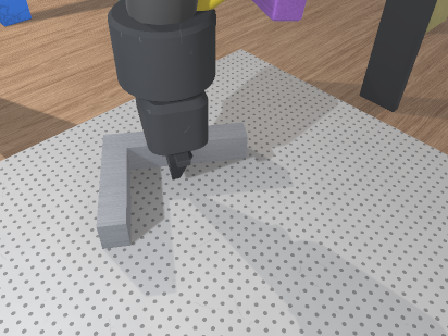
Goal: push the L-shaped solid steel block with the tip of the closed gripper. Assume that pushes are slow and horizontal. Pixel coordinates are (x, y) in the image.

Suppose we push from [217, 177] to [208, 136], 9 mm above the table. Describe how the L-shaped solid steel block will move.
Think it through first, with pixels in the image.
In the image, it goes mostly up.
The center of mass is at [154, 164].
The push's line passes right of the center of mass.
Pushing up, right of the center of mass, turns it counterclockwise.
Answer: It slides, and turns counterclockwise by about 25° (seen from above).
